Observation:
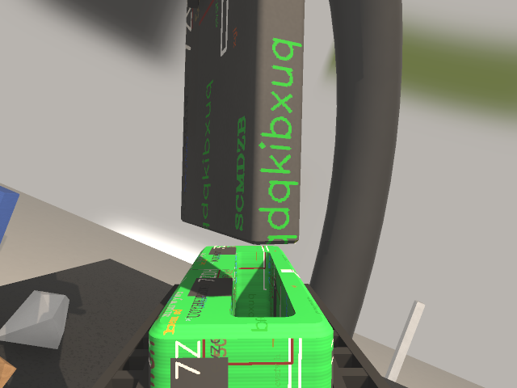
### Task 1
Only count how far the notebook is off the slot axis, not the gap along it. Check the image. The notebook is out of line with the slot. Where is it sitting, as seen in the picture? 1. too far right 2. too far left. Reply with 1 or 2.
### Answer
2
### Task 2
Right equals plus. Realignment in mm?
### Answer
10.4 mm
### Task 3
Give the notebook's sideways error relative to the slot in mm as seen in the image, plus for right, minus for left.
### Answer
-10.4 mm
